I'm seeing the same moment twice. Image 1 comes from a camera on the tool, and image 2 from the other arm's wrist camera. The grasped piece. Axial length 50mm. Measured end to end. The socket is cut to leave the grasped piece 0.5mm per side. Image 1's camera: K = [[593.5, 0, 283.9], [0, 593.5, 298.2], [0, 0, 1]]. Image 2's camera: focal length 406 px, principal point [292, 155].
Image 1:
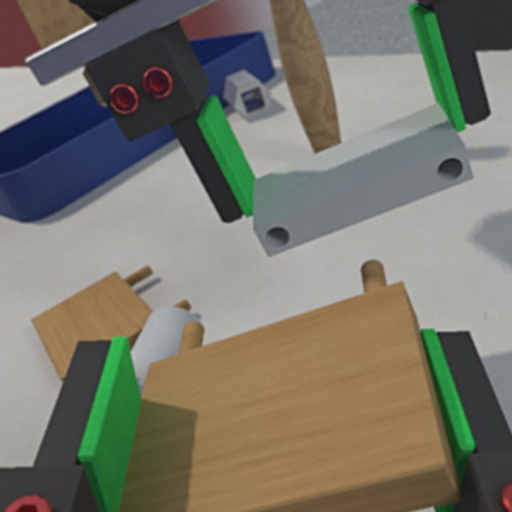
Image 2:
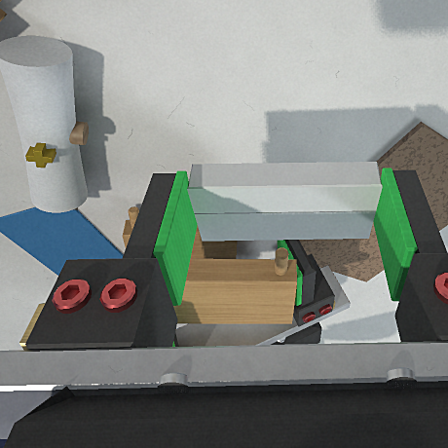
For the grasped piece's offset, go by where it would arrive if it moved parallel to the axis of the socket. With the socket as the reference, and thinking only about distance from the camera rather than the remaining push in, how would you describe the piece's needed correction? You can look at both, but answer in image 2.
Closer to the camera
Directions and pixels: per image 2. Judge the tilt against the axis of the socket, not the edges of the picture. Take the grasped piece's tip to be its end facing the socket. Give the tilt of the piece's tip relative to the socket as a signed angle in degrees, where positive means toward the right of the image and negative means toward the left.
+2°
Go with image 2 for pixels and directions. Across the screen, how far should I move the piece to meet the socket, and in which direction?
20.5 mm to the right
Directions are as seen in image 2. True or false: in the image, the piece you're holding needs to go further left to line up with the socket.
False
